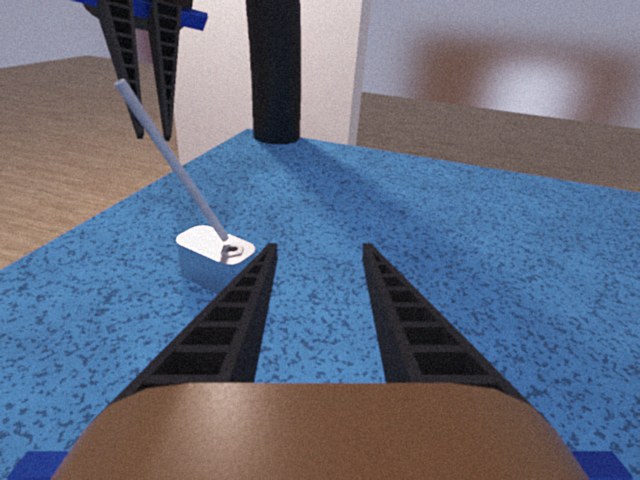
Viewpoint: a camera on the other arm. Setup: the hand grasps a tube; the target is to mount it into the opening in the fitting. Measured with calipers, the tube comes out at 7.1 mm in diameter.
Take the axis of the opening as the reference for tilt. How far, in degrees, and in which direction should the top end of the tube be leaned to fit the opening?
24° to the right
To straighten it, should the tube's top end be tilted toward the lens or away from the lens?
Away from the lens, 7 degrees.
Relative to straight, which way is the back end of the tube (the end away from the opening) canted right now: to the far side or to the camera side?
Camera side
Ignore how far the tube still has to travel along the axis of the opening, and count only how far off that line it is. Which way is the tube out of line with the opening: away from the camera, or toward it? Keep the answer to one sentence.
It is out of line away from the camera.
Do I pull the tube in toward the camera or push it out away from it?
Pull it in toward the camera, 12.2 mm.
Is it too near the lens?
No
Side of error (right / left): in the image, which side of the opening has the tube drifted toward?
Left
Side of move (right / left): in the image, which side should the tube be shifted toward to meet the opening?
Right
